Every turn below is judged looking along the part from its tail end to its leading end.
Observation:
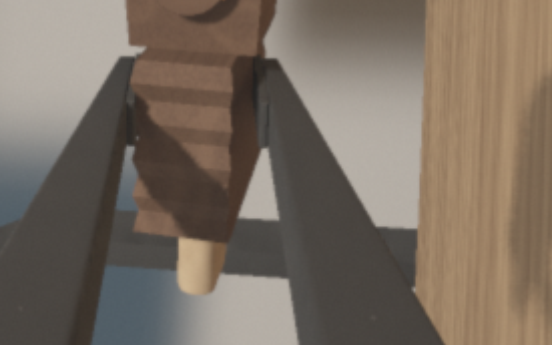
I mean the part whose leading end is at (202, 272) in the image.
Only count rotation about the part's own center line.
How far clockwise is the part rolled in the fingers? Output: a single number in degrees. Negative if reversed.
12
